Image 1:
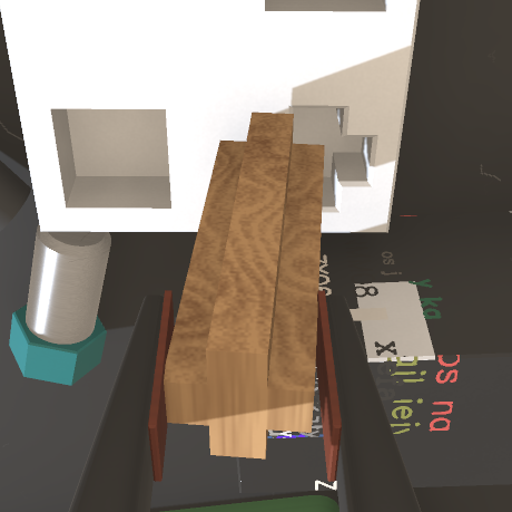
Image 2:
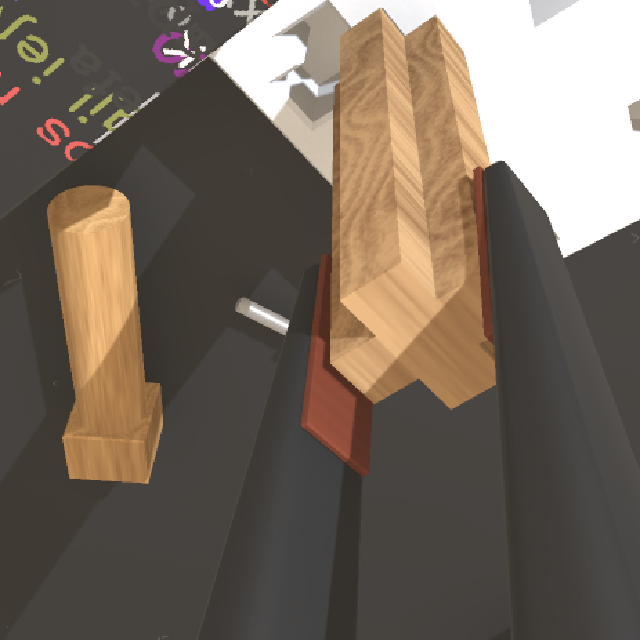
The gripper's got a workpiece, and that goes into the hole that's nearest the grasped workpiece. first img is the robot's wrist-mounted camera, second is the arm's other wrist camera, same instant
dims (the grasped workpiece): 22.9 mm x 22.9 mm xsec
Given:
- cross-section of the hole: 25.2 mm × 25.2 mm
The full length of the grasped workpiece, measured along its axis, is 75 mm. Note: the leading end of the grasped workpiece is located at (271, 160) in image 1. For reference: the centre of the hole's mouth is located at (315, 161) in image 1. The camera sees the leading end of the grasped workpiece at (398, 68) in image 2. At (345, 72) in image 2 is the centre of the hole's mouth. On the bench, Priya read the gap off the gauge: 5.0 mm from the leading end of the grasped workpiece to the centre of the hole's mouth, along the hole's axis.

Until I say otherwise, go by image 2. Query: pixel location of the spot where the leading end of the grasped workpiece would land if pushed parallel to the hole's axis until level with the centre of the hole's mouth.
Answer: (398, 55)
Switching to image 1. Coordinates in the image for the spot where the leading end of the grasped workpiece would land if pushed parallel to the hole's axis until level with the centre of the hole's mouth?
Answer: (271, 149)
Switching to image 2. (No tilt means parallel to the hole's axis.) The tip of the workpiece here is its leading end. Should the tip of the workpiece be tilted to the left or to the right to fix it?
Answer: The tip should be tilted to the right.
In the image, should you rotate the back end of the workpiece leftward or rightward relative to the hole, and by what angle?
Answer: Leftward, 3.3°
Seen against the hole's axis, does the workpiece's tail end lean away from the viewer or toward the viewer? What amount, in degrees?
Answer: 4.5° toward
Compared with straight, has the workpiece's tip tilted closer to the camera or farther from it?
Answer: Farther from the camera.
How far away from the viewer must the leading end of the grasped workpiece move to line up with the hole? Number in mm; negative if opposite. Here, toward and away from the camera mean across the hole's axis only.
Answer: 4.5
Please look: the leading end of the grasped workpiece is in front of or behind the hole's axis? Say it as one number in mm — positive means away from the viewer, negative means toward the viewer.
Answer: -4.5
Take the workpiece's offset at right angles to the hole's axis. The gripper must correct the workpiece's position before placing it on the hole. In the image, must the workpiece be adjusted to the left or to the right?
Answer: To the left
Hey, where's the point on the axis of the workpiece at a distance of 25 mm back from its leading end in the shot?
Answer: (405, 136)
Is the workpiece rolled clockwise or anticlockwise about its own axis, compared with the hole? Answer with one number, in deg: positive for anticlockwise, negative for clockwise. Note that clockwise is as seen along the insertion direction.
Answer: 0.2
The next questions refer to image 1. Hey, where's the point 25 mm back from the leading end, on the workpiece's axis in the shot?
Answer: (262, 223)
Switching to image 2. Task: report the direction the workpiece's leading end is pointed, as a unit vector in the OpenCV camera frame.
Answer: [-0.07, -0.57, 0.82]
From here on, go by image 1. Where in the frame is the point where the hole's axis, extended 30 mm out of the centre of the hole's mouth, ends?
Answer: (325, 233)
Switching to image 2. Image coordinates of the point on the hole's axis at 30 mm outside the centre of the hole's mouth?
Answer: (335, 164)
